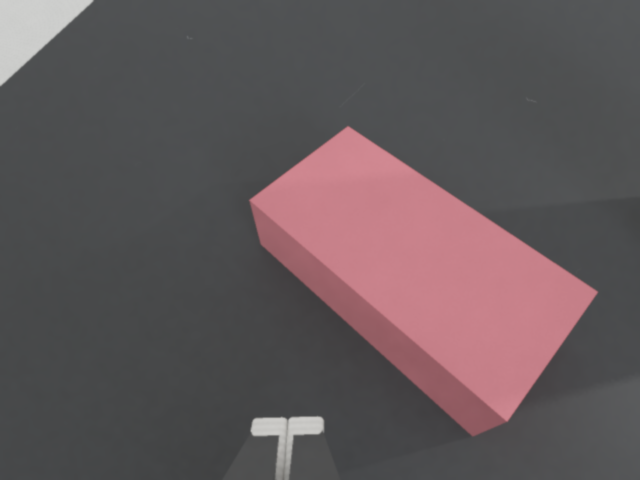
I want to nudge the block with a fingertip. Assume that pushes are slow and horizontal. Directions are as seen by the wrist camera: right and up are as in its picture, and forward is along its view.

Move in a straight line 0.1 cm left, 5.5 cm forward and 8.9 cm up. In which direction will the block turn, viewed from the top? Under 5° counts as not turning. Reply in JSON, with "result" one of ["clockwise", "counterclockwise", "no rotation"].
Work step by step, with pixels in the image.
The push goes from (289, 442) to (296, 162).
In the image, it goes mostly up.
The center of mass is at (403, 264). Projected to the push's height, it's at (405, 257).
The push's line passes left of the center of mass.
Pushing up, left of the center of mass, turns it clockwise.
Answer: {"result": "clockwise"}
